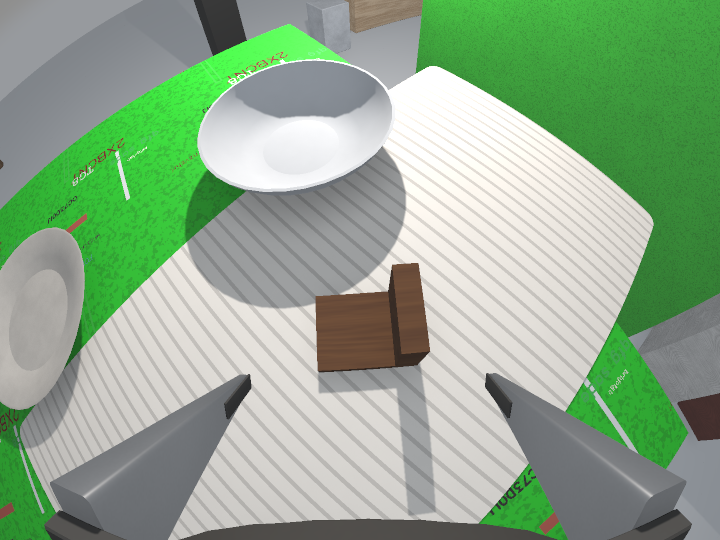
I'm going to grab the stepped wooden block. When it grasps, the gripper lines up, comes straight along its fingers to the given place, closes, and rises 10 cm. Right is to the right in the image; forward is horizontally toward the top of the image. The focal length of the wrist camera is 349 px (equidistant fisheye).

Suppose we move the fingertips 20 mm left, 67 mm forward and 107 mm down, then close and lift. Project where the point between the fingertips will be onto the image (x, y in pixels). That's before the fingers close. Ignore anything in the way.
(339, 302)

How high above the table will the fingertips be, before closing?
32 mm

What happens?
A finger hits the stepped wooden block on the way in.

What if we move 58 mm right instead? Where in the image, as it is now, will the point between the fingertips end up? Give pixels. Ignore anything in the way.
(520, 376)

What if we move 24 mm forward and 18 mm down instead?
(367, 332)
